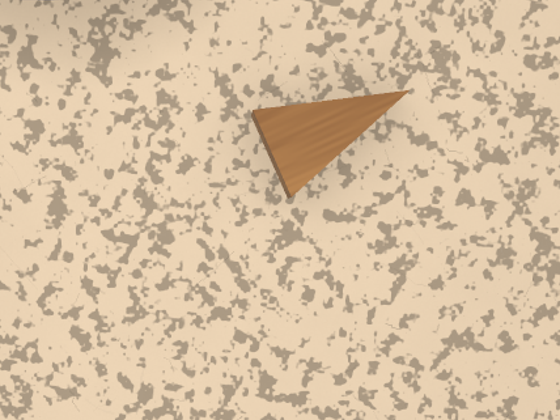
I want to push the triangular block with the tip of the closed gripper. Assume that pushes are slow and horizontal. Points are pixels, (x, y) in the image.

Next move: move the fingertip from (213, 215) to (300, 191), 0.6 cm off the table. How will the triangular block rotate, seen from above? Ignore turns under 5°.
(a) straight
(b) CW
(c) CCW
c

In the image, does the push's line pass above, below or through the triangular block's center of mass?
Below it
